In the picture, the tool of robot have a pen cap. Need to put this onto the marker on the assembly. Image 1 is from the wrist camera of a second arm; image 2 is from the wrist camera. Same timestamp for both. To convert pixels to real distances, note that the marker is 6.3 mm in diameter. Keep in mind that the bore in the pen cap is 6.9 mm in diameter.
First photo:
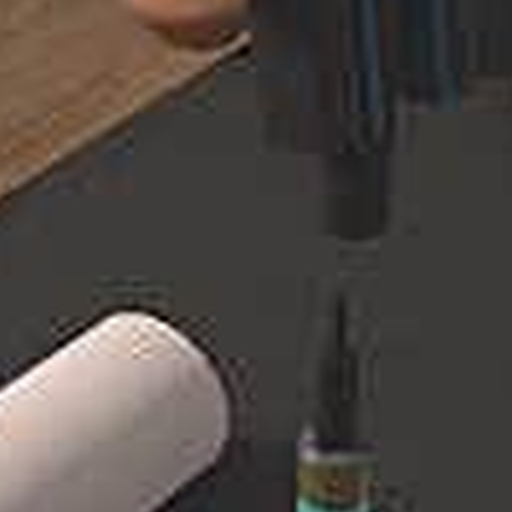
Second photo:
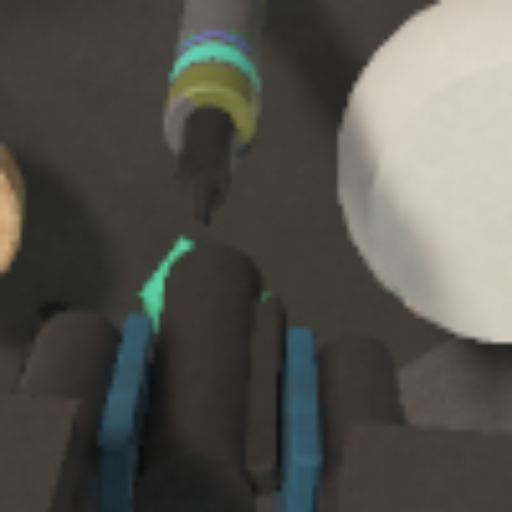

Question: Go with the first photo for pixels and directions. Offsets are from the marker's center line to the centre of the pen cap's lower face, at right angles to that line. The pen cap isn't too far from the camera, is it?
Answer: Yes, it is.

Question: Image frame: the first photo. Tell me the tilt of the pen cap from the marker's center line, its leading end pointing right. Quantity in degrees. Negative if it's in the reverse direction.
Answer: 0.0

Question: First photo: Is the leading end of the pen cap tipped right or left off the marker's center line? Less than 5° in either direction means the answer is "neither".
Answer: neither

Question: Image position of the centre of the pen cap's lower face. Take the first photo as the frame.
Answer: (354, 224)

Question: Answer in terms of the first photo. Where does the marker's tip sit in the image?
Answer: (339, 294)

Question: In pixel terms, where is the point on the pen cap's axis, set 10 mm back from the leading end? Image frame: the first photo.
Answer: (356, 158)

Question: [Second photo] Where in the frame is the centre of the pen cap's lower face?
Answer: (214, 285)

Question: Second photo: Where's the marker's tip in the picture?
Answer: (198, 229)

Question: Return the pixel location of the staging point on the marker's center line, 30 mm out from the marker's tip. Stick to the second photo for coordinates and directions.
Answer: (179, 386)

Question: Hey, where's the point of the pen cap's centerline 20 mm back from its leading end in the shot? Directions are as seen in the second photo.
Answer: (203, 397)

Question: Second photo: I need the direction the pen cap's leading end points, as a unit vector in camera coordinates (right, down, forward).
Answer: [-0.05, -0.54, 0.84]

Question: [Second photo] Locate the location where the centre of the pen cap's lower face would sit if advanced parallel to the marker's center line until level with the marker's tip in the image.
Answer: (218, 235)

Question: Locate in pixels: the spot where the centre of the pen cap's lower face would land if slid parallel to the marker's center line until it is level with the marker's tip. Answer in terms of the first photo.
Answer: (352, 290)
